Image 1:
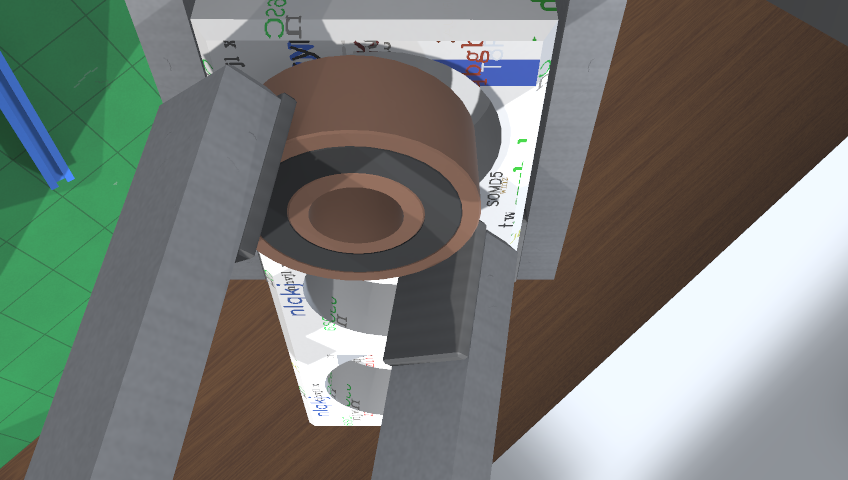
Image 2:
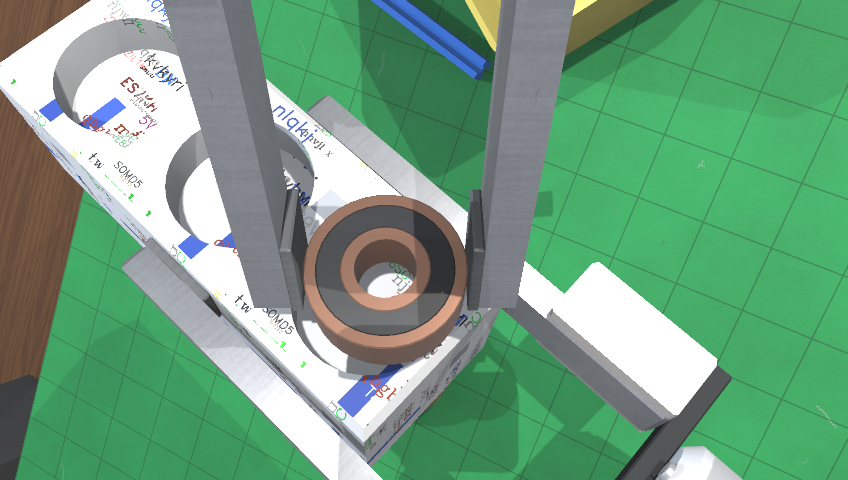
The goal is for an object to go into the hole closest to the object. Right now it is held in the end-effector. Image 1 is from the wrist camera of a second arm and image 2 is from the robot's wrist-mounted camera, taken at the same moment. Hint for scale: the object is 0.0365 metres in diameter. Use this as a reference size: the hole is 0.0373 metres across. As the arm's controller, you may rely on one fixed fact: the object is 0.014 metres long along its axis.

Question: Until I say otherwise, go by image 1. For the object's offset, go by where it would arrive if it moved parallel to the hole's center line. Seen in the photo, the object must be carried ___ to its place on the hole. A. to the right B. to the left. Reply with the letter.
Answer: A
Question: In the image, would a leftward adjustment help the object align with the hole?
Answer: No
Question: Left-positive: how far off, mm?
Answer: 4 mm
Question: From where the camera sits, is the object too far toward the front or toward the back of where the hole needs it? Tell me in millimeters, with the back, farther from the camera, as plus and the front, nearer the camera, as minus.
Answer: -2 mm
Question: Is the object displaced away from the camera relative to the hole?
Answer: No
